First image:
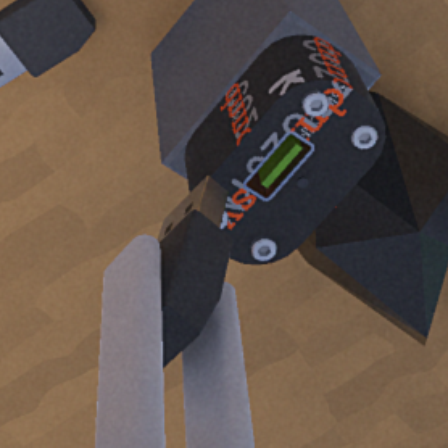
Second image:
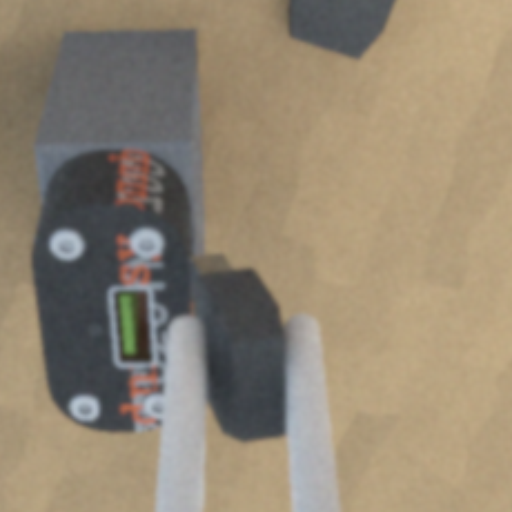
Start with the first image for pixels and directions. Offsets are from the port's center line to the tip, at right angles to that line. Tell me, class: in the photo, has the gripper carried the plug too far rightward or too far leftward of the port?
It has carried it too far leftward.
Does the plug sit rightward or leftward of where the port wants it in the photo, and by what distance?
Leftward, 15 mm
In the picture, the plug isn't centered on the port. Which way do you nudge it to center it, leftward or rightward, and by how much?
Rightward, 15 mm
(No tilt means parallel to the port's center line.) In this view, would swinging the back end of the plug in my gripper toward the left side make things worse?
Yes
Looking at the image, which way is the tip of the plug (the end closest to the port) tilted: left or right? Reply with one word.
right
